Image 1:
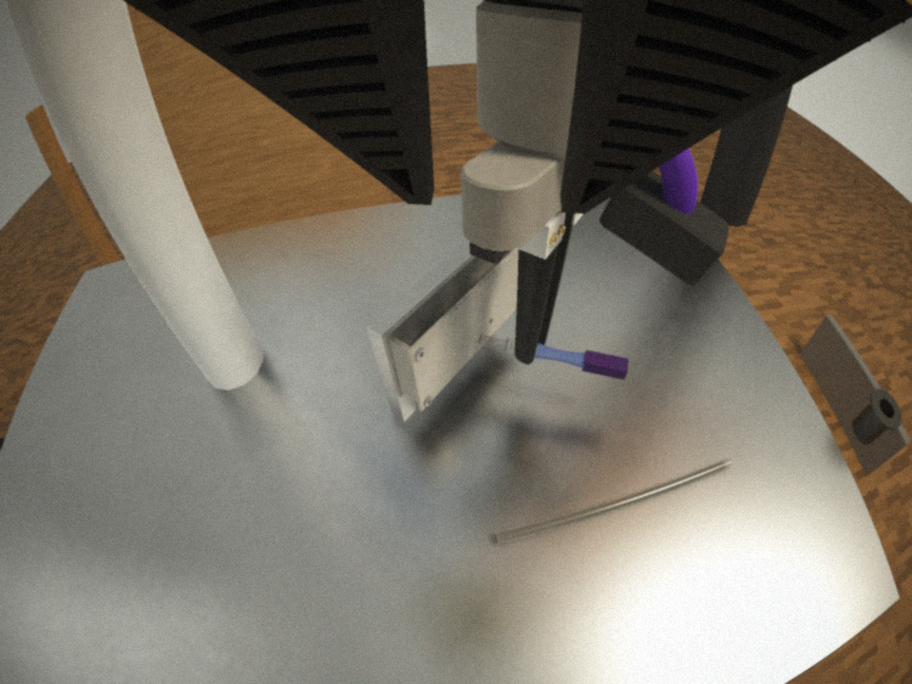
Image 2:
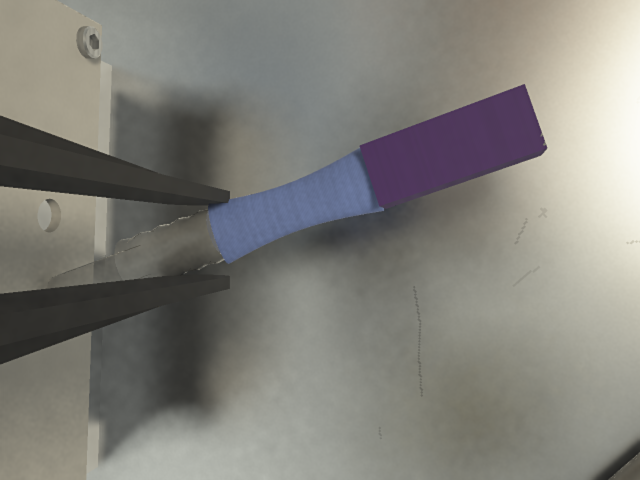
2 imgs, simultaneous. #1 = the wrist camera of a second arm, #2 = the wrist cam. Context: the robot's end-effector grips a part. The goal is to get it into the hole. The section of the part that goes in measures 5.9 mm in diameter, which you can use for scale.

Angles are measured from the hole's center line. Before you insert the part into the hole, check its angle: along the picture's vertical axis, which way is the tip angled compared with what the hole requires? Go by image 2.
Down
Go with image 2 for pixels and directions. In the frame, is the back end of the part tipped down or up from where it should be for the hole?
up
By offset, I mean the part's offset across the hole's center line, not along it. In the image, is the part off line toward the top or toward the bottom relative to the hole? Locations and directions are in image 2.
Toward the bottom
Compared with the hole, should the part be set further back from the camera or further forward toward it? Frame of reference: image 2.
Further forward
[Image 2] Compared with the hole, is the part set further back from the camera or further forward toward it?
Further back
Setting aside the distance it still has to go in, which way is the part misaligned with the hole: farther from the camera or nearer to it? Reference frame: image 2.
Farther
